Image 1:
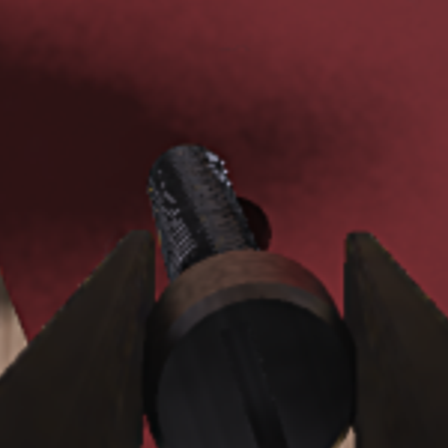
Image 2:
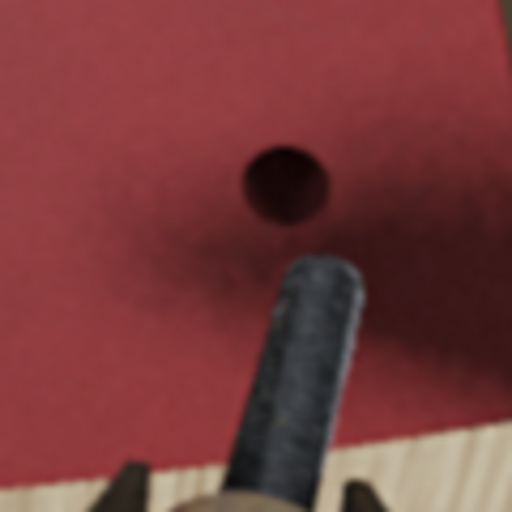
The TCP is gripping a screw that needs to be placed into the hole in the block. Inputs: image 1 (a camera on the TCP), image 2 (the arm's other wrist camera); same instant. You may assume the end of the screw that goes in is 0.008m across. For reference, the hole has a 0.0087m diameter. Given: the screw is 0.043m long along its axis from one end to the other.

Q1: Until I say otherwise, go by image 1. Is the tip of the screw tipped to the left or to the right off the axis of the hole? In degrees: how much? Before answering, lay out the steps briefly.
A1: Tip at [186, 181]
30 mm back along its center line: [228, 311]
If it were straight, that would be at [197, 339]
The difference has a component of 33.9 px to the right
At about 12.91 px/mm, that's 33.9 / 12.91 = 2.6 mm
Its tail end leans asin(2.6 / 30) = 5° that way, so its tip points to the left
Answer: 5° left
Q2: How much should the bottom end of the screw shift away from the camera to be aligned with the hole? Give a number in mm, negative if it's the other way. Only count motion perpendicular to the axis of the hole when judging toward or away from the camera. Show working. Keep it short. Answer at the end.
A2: Image 1: tip at [186, 181], hole at [229, 235]
Image 2: tip at [322, 286], hole at [285, 186]
Let g be the gap along the axis, d the offset away from image 1's camera, and s the offset to the right in image 1
s ≈ -3.8 mm
In image 1 it looks -5.7 mm out along the axis: 0.43 g + 0.9 d + 0.03 s = -5.7
In image 2 it looks 8.9 mm out along the axis: 0.45 g - 0.88 d + 0.15 s = 8.9
Solving: g = 4.6 mm, d = -8.4 mm
Answer: 8.4
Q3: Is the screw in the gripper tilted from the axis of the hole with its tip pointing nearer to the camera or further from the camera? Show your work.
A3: If it were straight, the screw would be seen about 23° from end-on
It's seen about 20° from end-on
Its tail end leans 23 - 20 = 3° nearer to the camera, so its tip points further from the camera
Answer: further
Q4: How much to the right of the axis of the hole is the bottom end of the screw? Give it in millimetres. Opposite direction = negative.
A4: -3.8
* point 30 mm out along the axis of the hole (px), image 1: [252, 399]
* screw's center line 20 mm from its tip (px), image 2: [288, 420]
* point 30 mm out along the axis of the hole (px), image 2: [254, 361]
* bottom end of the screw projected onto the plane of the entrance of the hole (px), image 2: [325, 263]
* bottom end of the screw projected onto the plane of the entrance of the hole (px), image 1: [184, 163]
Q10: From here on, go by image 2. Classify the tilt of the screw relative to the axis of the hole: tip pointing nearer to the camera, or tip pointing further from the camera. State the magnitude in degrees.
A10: 4° nearer
